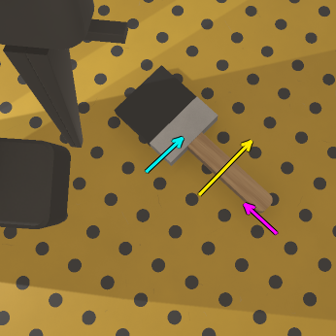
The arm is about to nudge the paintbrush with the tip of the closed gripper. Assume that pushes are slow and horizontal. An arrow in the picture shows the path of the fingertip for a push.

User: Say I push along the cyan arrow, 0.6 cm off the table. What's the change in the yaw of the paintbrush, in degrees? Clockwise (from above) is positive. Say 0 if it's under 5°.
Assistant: 0
